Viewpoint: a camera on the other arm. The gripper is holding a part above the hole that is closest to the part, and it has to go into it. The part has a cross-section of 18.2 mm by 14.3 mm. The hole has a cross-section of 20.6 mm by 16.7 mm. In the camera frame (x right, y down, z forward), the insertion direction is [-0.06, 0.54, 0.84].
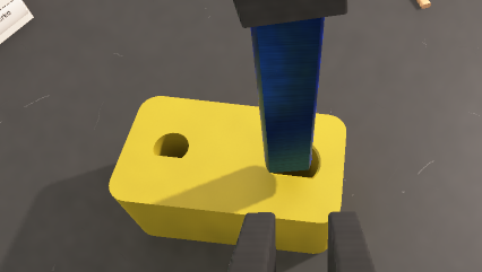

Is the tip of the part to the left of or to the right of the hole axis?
Left

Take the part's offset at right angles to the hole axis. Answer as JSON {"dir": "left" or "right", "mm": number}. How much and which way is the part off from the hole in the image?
{"dir": "left", "mm": 2.6}

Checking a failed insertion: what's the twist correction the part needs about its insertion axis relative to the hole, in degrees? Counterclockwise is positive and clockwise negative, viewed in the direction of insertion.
-12°

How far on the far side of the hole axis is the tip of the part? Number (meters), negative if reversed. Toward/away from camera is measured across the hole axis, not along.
-0.0049

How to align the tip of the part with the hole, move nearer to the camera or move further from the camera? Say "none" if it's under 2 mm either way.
Further

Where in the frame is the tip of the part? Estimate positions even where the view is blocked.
(288, 159)

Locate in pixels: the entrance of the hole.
(294, 161)

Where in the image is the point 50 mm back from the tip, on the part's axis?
(287, 78)

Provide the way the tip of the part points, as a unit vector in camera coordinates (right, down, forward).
[-0.06, 0.54, 0.84]

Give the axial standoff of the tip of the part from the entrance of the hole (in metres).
0.0107 m

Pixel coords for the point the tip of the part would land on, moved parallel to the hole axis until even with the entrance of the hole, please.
(288, 171)

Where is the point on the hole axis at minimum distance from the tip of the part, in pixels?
(294, 148)
